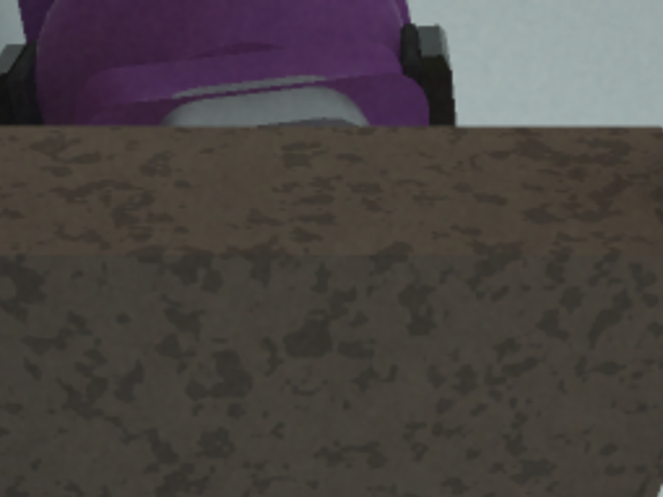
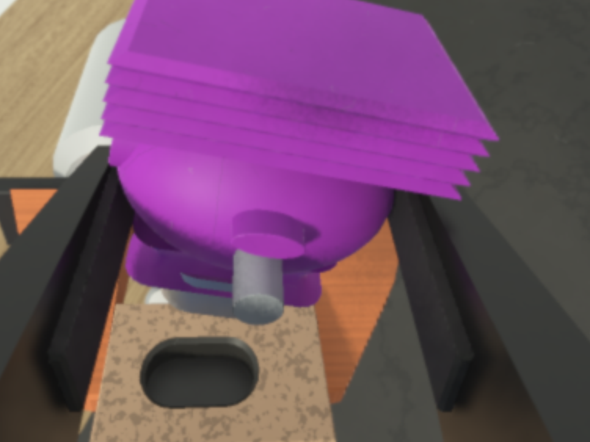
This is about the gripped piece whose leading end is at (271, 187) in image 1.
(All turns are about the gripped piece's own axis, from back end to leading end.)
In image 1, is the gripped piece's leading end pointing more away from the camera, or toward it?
Toward
